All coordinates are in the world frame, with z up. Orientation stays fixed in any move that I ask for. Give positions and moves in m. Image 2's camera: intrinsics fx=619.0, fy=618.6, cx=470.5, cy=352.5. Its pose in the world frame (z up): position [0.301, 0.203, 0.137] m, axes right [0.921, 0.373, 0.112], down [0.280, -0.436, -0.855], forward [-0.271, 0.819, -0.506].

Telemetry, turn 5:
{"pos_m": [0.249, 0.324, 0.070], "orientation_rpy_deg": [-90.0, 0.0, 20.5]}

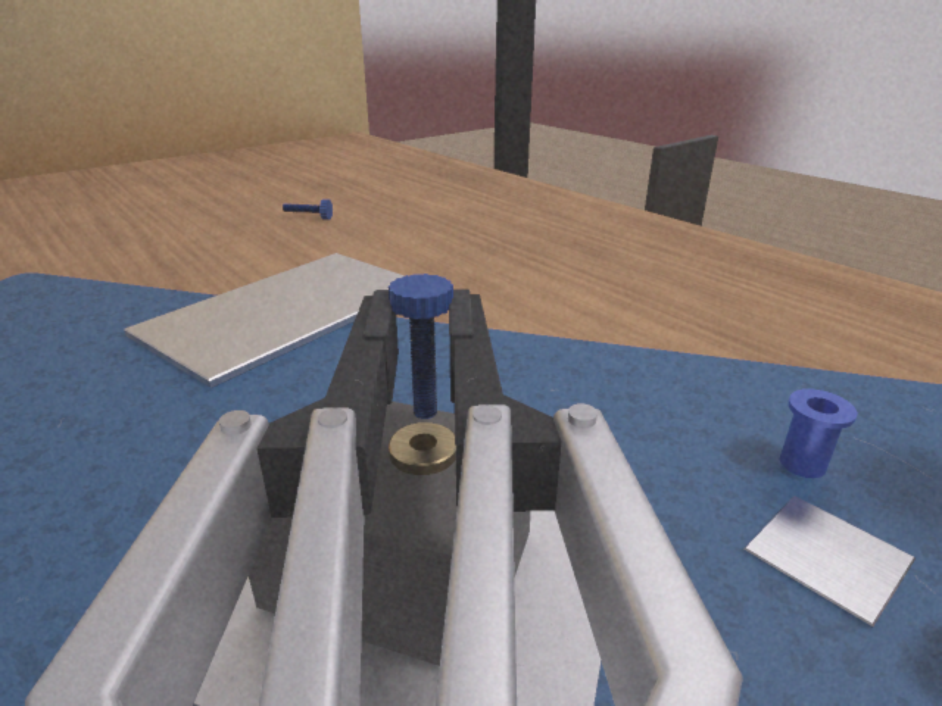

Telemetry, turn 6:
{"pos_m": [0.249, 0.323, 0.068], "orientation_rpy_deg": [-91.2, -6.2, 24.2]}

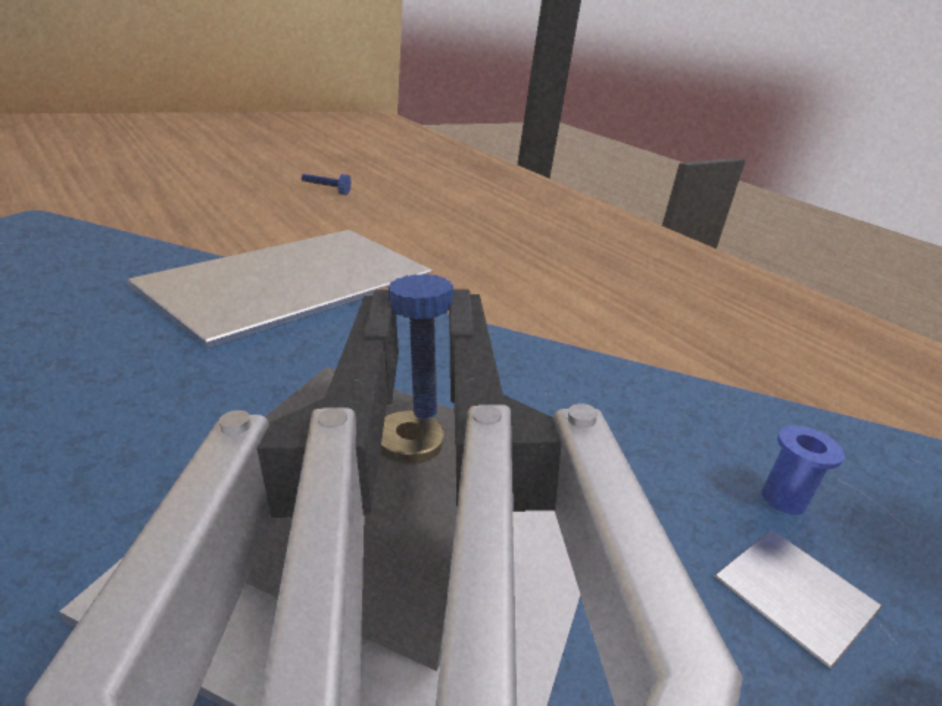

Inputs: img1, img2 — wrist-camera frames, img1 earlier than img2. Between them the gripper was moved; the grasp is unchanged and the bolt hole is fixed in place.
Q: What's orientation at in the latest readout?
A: [-91.2, -6.2, 24.2]

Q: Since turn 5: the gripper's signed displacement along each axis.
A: [0.000, -0.001, -0.002]
